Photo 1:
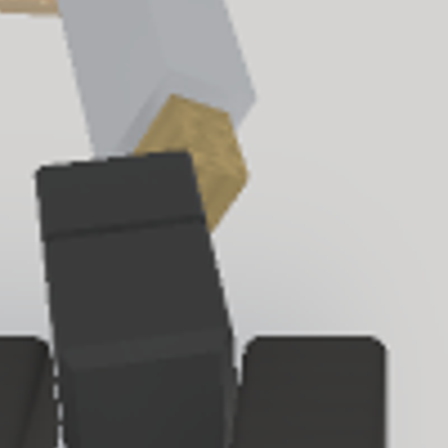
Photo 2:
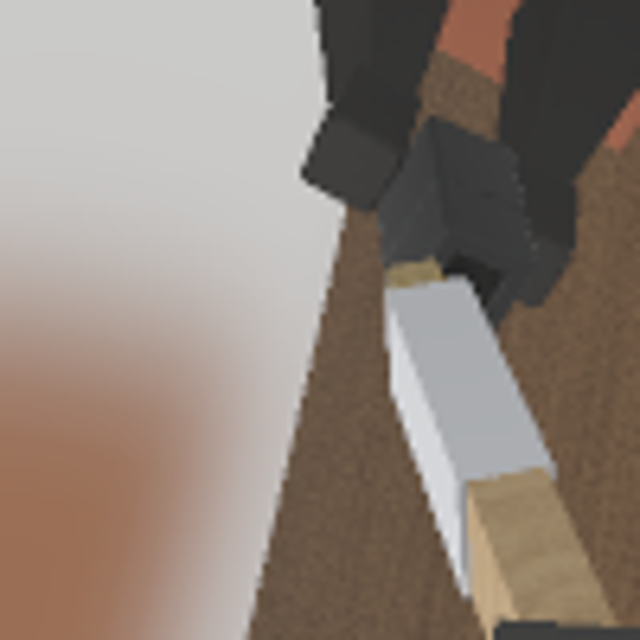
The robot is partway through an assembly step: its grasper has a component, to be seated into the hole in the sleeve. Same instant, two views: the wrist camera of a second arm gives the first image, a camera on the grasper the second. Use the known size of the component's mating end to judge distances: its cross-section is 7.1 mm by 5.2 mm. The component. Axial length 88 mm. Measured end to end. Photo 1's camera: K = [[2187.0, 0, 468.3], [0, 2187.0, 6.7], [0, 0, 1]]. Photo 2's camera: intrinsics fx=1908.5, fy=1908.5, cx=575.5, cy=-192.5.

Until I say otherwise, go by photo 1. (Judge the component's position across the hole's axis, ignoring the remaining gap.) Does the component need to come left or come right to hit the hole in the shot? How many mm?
Left, 6.1 mm
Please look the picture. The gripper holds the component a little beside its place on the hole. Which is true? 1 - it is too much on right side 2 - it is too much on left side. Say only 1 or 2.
1
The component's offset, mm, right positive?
6.1 mm
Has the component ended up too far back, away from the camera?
Yes
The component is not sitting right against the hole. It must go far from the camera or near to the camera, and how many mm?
Near to the camera, by 1.0 mm.
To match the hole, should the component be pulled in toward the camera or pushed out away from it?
Pulled in
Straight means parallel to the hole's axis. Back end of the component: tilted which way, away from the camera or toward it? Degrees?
Toward the camera, 9.5°
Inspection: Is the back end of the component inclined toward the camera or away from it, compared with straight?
The back end is inclined 9.5° toward the camera.
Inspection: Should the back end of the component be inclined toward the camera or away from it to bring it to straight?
The back end should be inclined 9.5° away from the camera.
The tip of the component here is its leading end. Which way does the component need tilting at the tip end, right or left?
Left
